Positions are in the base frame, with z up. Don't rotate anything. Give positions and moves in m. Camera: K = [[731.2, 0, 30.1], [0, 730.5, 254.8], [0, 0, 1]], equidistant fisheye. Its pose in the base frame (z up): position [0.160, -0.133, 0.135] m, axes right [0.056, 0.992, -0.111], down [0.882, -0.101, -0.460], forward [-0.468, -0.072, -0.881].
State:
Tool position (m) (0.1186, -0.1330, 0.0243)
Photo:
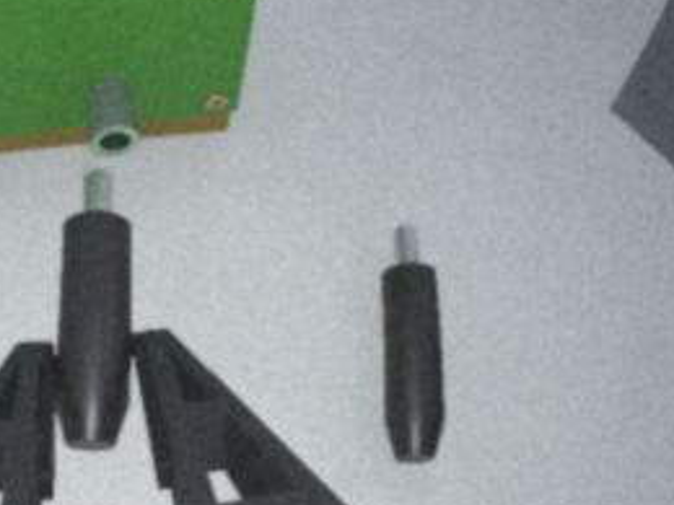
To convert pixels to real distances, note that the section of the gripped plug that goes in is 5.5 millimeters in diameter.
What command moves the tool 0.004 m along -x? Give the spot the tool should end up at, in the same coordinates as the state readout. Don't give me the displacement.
(0.1146, -0.1330, 0.0243)

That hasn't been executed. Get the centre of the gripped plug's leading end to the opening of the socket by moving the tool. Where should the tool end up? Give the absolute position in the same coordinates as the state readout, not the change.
(0.1111, -0.1291, 0.0235)
